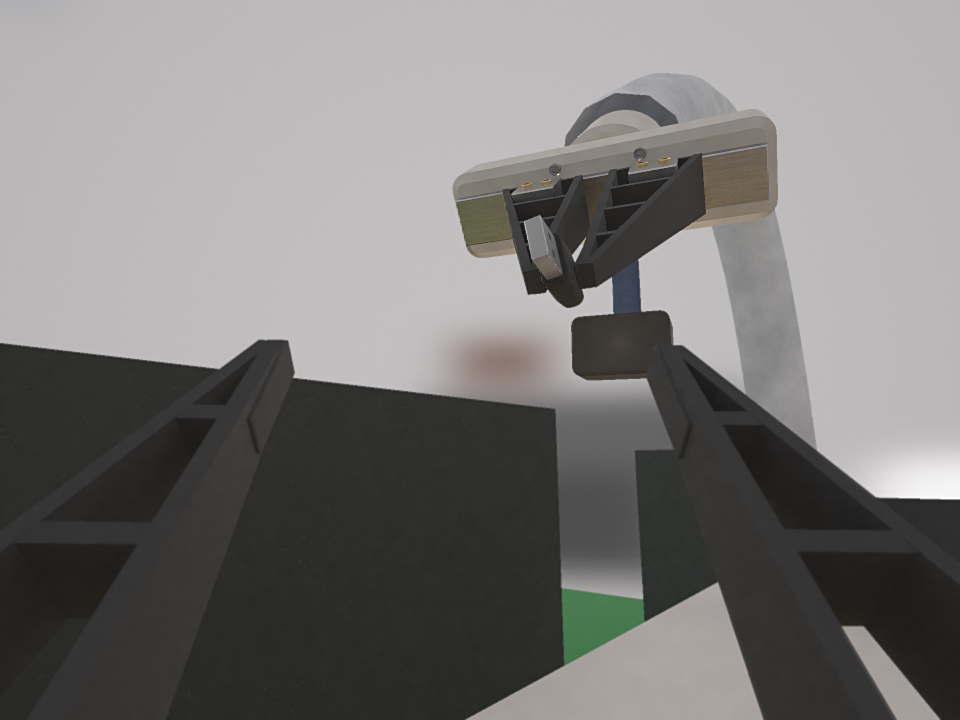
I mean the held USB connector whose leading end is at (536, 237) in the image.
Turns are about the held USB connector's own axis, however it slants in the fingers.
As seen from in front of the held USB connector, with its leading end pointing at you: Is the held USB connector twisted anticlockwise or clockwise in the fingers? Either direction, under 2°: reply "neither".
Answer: anticlockwise
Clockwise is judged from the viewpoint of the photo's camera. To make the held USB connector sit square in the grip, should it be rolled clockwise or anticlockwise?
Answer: clockwise
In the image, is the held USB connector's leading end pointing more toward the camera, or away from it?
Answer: toward
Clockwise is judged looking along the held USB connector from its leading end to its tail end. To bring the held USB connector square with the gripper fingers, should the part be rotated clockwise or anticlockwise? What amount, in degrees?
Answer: clockwise, 12.1°
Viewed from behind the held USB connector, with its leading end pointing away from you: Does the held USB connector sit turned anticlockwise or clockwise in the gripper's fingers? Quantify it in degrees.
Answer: clockwise, 12.1°
